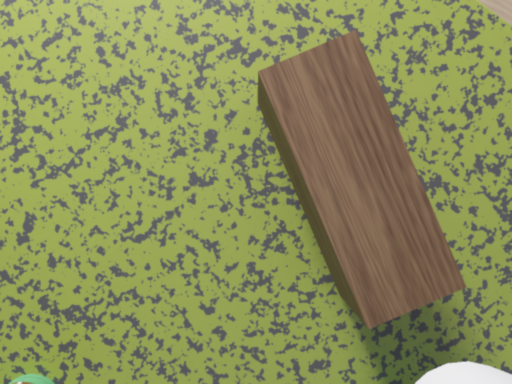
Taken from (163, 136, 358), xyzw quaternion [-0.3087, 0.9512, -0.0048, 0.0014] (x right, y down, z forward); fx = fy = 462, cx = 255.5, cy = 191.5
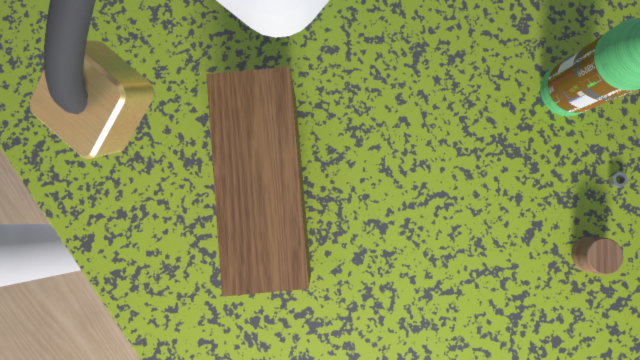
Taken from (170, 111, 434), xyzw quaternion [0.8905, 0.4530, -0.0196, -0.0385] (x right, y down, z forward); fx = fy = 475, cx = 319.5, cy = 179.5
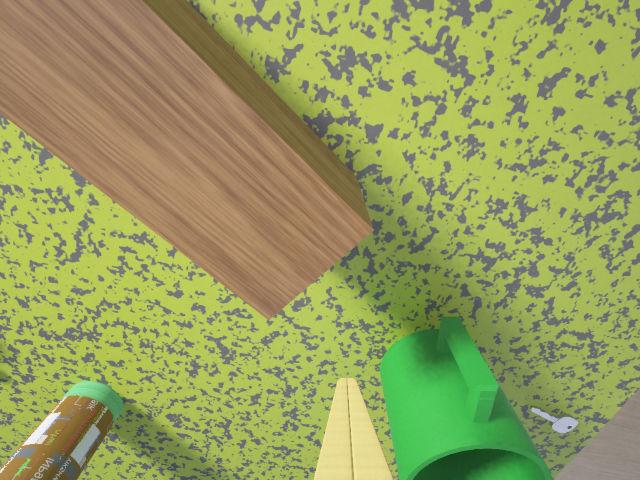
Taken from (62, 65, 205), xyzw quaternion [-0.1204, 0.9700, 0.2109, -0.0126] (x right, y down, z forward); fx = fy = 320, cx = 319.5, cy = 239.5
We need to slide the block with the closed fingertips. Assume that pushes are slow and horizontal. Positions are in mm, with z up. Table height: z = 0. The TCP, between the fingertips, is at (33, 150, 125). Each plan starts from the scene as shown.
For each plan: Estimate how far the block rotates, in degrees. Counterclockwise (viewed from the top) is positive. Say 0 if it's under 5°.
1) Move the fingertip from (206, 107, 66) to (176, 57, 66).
-20
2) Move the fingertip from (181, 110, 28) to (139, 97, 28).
-12
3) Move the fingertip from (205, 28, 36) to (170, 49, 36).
0
